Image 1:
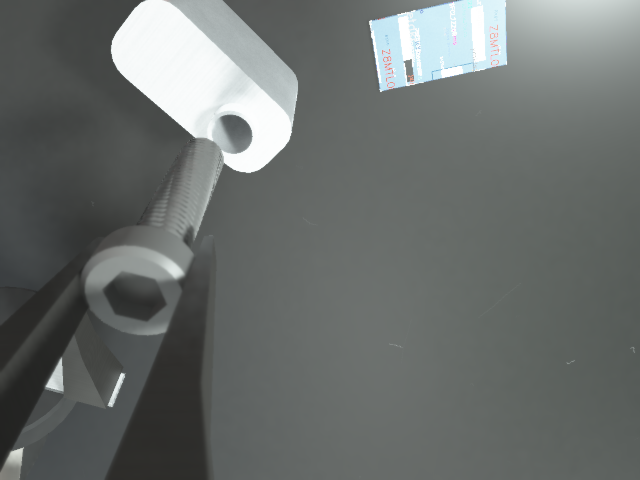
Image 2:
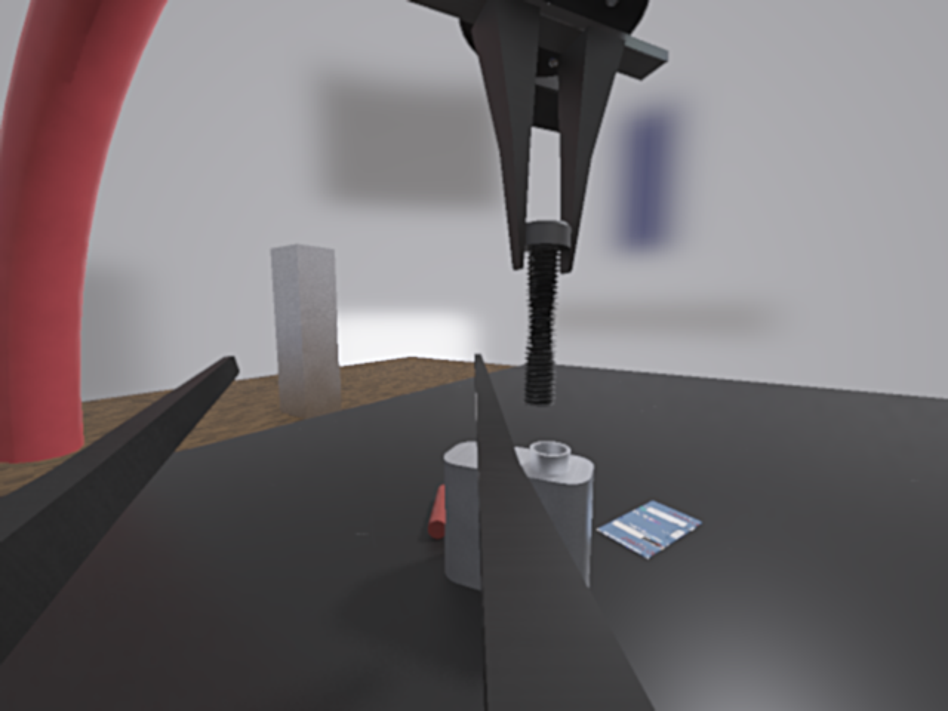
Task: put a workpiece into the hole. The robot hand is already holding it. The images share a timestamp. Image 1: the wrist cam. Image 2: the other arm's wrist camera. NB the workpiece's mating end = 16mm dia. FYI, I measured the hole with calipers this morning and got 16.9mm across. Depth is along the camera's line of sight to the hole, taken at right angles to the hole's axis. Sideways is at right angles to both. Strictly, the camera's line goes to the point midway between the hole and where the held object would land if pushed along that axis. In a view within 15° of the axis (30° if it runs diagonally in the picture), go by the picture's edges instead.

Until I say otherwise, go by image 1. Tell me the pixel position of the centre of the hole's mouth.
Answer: (232, 134)
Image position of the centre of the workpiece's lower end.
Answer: (202, 157)
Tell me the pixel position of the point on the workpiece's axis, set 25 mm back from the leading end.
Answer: (189, 184)
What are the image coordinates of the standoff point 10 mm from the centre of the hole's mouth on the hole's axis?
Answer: (228, 143)
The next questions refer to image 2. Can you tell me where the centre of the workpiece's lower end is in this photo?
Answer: (538, 404)
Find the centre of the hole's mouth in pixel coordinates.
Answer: (550, 448)
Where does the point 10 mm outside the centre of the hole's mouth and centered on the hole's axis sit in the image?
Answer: (550, 429)
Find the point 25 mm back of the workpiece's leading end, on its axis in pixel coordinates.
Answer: (540, 353)
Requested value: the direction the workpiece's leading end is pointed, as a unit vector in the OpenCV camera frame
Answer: [-0.02, 1.00, 0.08]
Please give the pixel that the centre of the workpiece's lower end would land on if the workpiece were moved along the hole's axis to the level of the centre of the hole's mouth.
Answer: (537, 450)
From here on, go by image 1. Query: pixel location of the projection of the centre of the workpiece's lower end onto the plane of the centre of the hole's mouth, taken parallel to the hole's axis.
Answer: (214, 134)
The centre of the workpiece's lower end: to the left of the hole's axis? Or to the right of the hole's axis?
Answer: Left
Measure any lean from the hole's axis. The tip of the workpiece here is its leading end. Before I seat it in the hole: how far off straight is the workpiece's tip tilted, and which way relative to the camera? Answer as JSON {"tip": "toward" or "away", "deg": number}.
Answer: {"tip": "away", "deg": 2}
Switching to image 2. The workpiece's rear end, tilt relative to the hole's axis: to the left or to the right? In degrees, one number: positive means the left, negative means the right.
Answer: 0
